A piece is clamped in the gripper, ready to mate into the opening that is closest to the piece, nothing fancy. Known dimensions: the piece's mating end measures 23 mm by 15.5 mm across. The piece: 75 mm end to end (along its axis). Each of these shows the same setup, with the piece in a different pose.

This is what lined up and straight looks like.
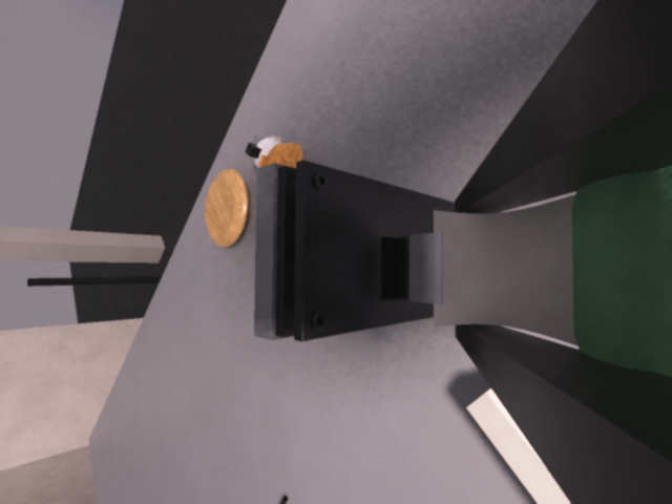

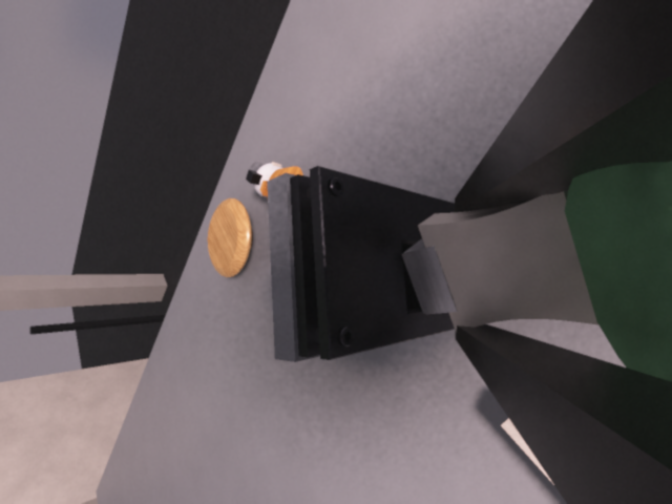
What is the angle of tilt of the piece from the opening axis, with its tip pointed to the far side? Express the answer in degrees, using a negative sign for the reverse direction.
-2.9
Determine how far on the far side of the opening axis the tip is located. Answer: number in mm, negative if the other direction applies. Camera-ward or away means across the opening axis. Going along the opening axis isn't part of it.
0.0
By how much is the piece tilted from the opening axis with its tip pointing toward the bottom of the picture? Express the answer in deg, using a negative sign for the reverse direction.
3.9
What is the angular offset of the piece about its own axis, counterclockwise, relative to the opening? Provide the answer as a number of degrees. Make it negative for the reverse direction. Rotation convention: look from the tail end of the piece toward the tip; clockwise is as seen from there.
22.6
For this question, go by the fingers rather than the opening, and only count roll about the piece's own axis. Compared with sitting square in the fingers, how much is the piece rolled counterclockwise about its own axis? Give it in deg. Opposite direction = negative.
22.3
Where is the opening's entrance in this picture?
(418, 276)
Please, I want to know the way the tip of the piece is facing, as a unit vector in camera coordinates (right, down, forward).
[-0.73, 0.19, 0.65]
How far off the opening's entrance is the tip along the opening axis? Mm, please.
1.2 mm

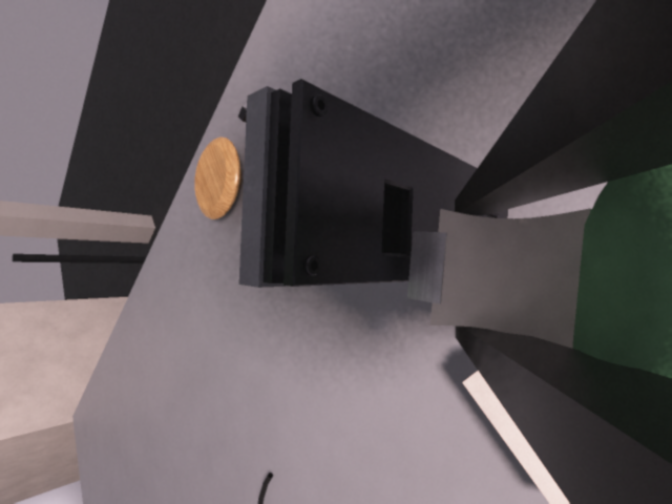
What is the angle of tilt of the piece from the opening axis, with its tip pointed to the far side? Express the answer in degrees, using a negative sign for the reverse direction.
-1.3
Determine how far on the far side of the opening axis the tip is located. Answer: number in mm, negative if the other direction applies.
8.8
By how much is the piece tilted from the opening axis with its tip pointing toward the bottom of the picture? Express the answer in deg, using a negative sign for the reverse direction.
-3.0
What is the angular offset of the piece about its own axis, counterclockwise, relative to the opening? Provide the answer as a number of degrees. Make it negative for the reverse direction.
0.0
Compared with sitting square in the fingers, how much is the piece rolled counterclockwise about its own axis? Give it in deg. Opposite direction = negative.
0.1
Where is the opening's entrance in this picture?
(398, 219)
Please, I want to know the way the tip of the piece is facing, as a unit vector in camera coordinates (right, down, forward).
[-0.74, -0.08, 0.67]
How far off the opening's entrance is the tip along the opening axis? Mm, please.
3.9 mm

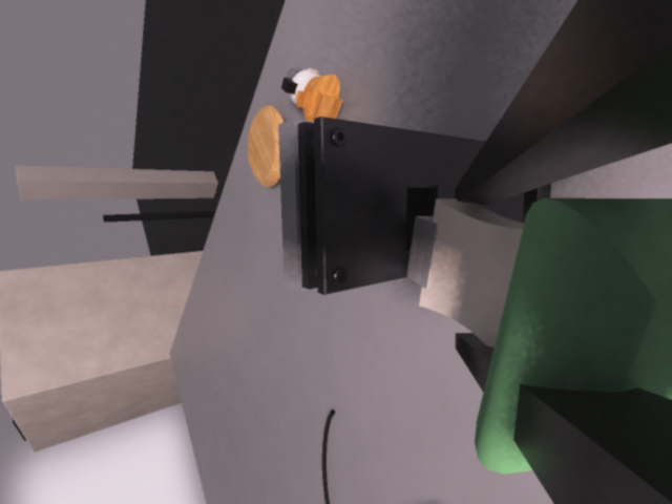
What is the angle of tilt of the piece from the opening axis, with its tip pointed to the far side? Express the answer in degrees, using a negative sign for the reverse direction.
11.8
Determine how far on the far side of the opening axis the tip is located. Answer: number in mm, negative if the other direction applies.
-0.2
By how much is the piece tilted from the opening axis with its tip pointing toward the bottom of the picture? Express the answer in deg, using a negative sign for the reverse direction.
-12.1
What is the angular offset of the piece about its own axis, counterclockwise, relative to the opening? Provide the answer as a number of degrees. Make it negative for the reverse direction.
0.4
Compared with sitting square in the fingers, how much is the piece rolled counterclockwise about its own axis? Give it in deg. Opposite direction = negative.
5.2
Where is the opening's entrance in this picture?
(422, 218)
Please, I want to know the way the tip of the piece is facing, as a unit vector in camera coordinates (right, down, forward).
[-0.41, -0.31, 0.86]
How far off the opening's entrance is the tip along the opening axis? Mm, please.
3.8 mm

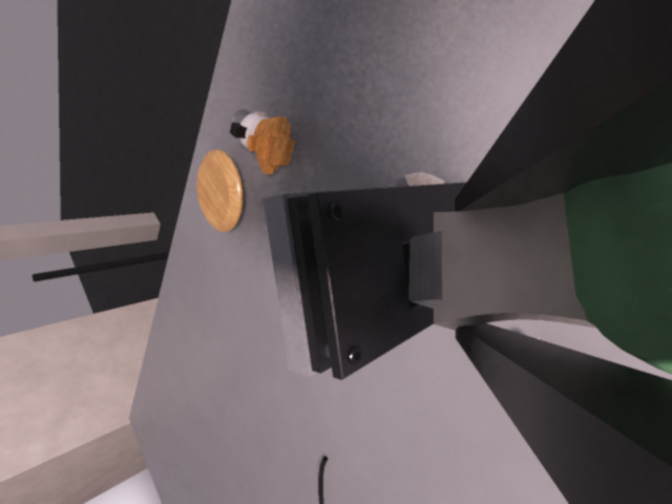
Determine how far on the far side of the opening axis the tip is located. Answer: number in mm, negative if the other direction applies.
-2.0
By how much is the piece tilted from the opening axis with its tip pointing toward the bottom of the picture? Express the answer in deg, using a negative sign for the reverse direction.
8.0
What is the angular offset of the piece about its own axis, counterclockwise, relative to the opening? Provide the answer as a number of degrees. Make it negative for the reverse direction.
-25.7
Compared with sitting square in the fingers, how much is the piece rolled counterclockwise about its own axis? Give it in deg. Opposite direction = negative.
-14.2
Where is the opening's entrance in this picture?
(419, 272)
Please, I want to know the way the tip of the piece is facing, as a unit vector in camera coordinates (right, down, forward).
[-0.71, 0.16, 0.69]
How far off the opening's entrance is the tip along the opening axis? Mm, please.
1.9 mm

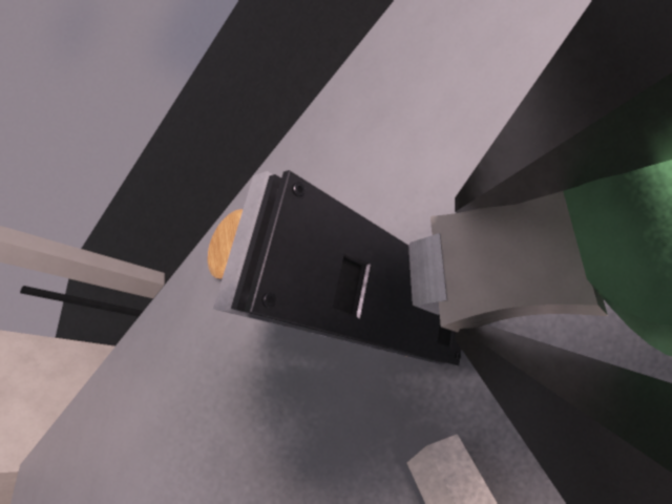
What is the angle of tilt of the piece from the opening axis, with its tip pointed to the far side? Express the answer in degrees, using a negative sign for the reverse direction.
-3.3
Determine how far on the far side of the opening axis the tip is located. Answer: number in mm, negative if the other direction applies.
-3.2
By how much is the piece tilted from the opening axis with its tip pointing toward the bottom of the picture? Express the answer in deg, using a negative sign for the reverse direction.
13.8
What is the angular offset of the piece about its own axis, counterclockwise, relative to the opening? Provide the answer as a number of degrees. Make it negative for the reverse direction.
1.4
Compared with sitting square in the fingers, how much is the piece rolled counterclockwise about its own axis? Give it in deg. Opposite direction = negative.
-16.1
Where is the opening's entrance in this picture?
(352, 285)
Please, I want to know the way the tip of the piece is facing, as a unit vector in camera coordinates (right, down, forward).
[-0.74, 0.25, 0.63]
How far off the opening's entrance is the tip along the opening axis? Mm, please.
36.0 mm
